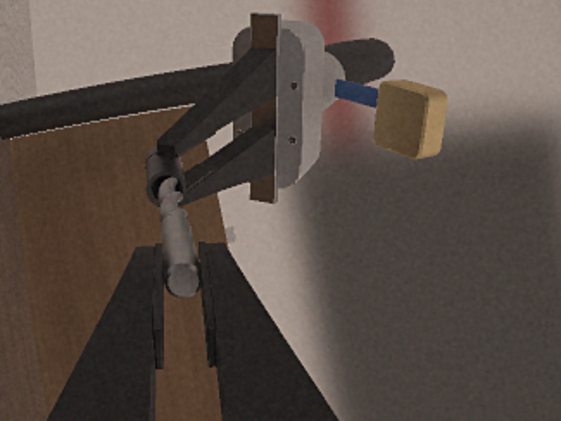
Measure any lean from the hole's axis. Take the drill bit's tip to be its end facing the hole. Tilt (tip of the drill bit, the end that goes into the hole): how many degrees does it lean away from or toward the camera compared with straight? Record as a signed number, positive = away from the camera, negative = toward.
8°
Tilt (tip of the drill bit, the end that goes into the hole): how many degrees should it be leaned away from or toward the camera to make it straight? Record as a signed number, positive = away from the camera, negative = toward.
-8°
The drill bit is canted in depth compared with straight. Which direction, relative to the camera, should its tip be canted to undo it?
Toward the camera
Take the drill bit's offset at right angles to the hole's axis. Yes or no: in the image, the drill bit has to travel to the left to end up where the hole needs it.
Yes
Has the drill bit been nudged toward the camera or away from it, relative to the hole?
Toward it
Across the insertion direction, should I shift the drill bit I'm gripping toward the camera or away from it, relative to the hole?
I should shift it away from the camera.
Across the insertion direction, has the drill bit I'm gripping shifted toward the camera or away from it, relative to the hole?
It has shifted toward the camera.
